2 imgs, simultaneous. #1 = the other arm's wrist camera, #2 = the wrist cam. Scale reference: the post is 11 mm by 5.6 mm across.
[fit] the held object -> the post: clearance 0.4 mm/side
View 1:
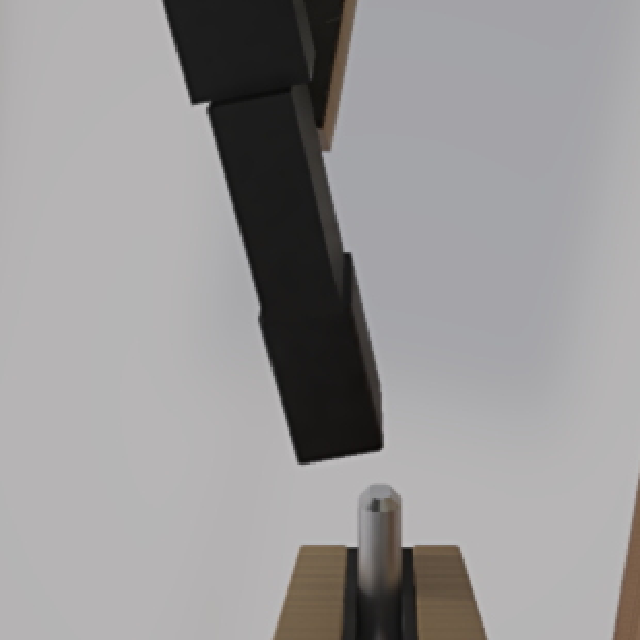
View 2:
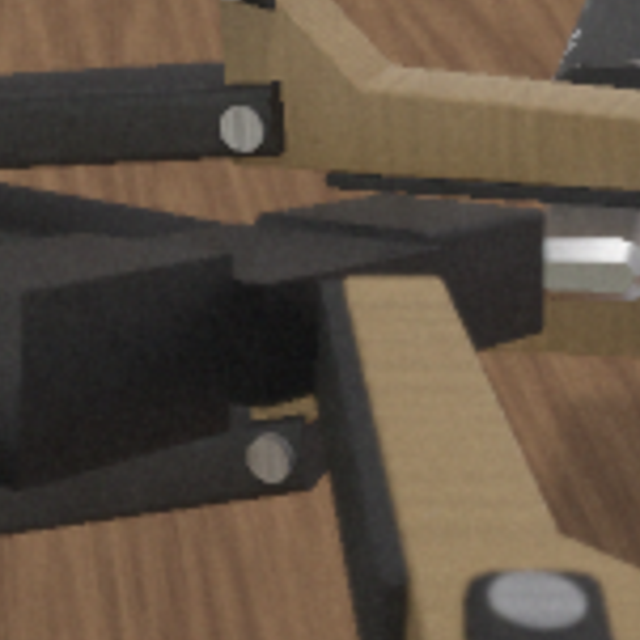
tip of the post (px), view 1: (379, 490)
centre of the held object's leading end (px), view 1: (341, 424)
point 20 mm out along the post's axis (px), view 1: (379, 336)
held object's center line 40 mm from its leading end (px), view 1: (259, 92)
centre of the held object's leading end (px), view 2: (460, 261)
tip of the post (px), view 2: (585, 275)
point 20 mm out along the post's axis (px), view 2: (563, 361)
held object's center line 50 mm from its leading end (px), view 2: (71, 346)
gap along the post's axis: 10.2 mm
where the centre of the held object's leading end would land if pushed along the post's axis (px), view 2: (477, 223)
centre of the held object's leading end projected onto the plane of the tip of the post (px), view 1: (341, 507)
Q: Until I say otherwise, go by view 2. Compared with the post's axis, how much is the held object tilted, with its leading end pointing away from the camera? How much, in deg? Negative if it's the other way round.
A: 3
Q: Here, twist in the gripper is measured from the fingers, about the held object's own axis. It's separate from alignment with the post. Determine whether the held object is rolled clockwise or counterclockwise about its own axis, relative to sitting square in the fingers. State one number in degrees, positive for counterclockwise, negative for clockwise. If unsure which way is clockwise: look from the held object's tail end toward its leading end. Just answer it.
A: -1
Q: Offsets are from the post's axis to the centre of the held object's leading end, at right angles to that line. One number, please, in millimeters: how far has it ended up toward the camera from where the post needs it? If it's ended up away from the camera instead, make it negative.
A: +1.1 mm
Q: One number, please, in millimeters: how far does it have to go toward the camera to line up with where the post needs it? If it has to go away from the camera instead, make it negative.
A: -1.1 mm
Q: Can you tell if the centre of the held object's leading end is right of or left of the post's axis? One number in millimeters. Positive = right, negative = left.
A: -10.0
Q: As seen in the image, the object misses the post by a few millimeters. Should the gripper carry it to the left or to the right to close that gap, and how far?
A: To the right, 10.0 mm
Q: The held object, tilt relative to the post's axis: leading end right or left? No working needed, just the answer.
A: right
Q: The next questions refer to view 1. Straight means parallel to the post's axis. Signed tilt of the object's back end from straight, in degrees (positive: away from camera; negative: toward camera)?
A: -22°
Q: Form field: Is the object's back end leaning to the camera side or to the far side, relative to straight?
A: The back end leans 22° to the camera side.
